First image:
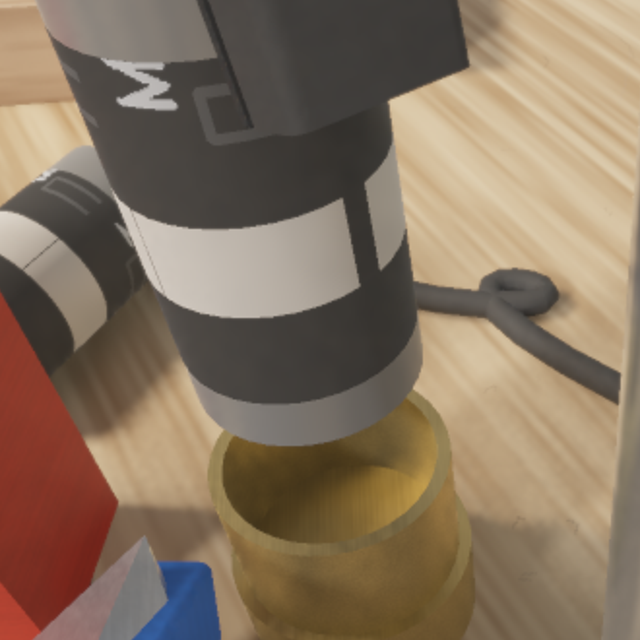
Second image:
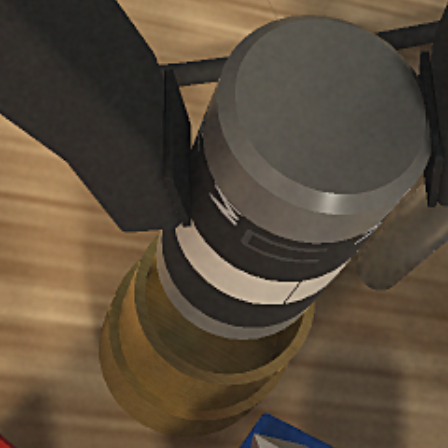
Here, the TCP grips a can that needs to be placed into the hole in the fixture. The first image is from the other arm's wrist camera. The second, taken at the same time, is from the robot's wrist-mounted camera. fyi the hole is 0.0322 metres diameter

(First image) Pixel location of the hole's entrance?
(329, 456)
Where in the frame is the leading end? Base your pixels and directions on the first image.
(313, 373)
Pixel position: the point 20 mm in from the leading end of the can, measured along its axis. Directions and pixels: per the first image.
(279, 250)
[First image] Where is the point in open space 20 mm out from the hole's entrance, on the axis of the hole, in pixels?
(304, 356)
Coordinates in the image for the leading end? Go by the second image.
(239, 260)
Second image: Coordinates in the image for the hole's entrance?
(227, 293)
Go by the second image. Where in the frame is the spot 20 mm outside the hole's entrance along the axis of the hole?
(252, 258)
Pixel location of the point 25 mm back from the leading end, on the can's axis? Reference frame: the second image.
(270, 208)
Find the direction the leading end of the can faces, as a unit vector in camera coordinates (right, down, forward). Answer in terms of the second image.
[-0.33, 0.47, 0.82]
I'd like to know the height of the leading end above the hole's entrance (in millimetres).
15
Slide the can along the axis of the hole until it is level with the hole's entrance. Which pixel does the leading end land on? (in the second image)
(220, 287)
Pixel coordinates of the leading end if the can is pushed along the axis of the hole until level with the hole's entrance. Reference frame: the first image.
(331, 447)
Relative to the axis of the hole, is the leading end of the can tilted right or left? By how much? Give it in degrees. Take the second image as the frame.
1.7° right
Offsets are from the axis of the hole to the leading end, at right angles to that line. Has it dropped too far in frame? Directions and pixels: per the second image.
No
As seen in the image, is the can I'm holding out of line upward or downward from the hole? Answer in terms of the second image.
upward
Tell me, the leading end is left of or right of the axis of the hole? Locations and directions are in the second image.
left
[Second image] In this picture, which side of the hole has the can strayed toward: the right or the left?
It has strayed toward the left.
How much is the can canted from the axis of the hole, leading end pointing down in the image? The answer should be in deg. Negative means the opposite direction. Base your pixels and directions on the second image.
-0.3
